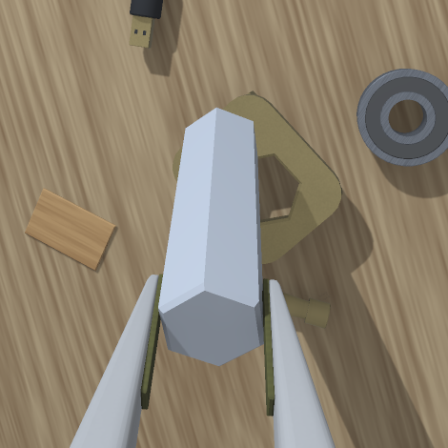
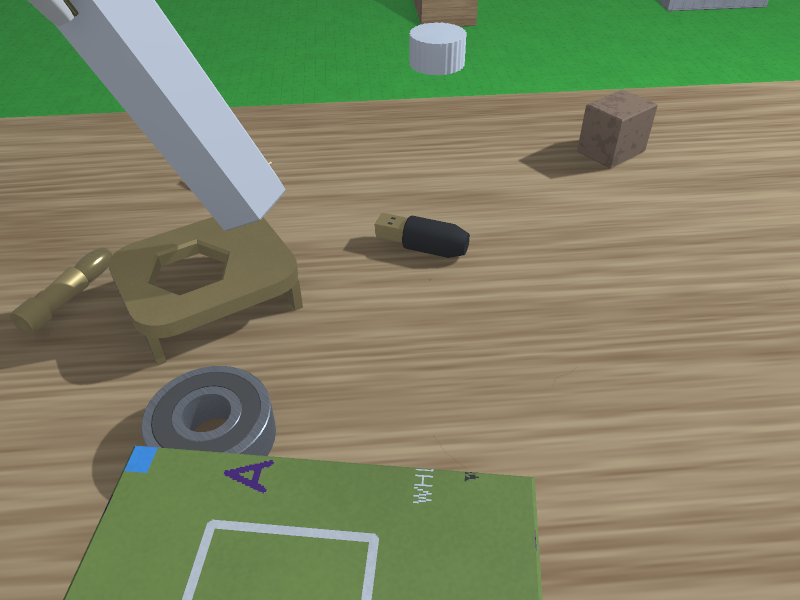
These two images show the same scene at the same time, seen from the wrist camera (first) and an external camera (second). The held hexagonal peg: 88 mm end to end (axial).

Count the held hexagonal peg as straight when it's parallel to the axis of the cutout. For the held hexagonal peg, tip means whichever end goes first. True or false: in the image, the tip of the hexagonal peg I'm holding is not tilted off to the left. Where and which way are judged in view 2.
True
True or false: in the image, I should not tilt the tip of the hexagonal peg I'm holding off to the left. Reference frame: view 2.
False
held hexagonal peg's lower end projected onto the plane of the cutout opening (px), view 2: (261, 251)
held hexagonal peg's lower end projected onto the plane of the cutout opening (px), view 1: (230, 133)
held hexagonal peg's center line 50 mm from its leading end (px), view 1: (217, 229)
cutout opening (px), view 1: (262, 190)
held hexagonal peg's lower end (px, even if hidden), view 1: (221, 139)
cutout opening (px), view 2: (188, 266)
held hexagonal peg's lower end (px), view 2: (252, 203)
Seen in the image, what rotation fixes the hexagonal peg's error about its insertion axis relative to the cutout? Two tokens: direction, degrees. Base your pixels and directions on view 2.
clockwise 22
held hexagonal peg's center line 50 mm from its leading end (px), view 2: (153, 72)
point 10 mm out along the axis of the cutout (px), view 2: (181, 242)
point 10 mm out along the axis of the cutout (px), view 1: (259, 196)
